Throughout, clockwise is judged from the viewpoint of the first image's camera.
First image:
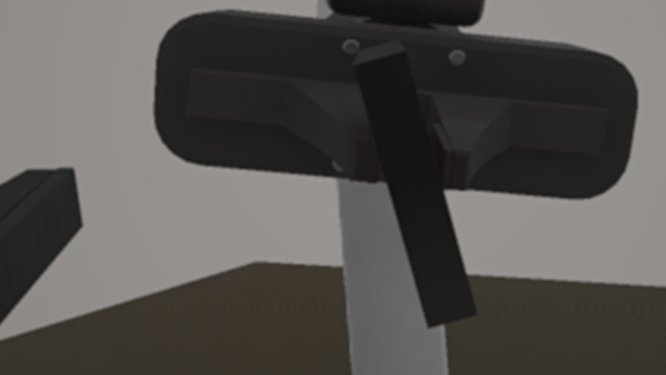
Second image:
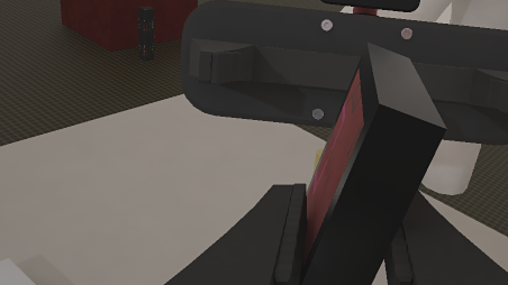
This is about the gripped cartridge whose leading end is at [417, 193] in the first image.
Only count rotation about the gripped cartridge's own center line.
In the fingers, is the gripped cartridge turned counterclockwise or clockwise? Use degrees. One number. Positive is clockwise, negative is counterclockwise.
-21
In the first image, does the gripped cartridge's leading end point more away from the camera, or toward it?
Toward
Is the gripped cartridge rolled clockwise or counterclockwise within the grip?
Counterclockwise
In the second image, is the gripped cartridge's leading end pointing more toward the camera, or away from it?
Away
